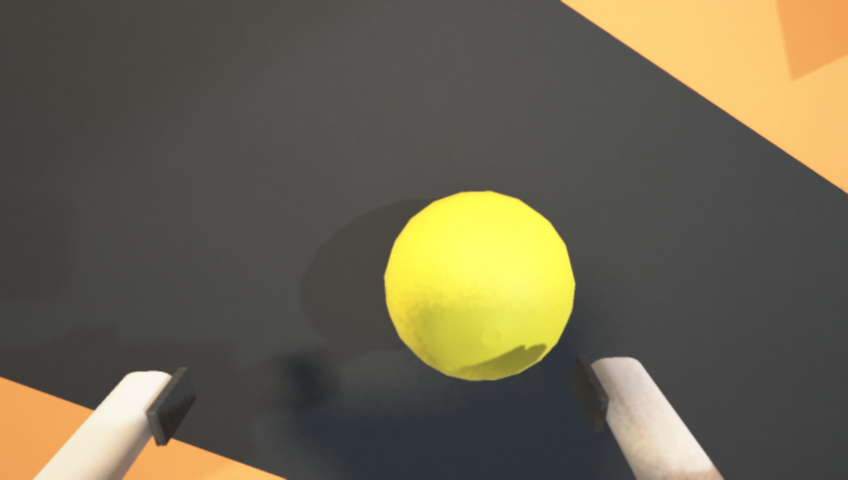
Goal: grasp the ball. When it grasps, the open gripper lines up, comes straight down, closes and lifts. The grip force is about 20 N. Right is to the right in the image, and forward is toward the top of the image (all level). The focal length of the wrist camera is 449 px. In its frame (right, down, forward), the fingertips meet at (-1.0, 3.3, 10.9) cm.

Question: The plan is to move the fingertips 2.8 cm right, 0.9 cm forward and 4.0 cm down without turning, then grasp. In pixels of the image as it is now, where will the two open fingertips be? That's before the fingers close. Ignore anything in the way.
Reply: (334, 273) and (623, 265)

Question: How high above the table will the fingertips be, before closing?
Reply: 2.9 cm

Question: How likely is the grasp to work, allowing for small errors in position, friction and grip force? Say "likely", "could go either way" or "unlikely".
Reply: likely

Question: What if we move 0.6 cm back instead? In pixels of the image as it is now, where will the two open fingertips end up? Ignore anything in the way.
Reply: (198, 402) and (570, 391)

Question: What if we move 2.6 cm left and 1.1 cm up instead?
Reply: (53, 416) and (473, 403)
